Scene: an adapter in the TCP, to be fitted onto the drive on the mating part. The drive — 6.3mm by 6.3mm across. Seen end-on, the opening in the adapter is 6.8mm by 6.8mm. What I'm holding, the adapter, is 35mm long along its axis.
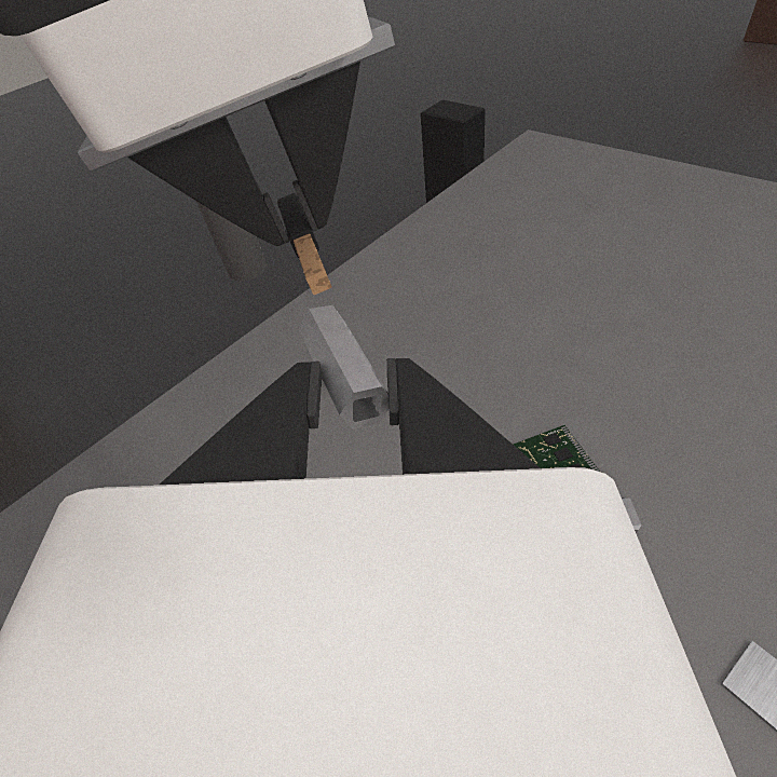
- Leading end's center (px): x=321, y=324
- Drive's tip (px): x=319, y=282
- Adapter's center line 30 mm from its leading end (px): x=359, y=393
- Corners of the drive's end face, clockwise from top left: x=305, y=278, x=324, y=270, x=332, y=287, x=313, y=295
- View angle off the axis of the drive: 26.6°
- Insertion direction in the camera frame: [-0.27, -0.59, 0.76]
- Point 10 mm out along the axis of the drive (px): x=324, y=297
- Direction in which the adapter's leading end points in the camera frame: [-0.38, -0.62, 0.68]
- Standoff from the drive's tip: 25 mm
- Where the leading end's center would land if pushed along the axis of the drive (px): x=307, y=283

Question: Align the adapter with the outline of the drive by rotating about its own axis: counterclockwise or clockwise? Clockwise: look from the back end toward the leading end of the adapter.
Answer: Counterclockwise

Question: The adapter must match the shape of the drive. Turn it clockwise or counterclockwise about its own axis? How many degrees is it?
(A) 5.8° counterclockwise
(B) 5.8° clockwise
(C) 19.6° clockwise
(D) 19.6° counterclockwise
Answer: D

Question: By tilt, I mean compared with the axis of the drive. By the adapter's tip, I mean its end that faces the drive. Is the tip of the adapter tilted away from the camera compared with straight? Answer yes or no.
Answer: no

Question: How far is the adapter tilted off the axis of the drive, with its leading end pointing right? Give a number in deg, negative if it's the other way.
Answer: -6.0

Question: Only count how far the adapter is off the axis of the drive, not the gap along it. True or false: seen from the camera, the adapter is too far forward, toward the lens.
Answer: True
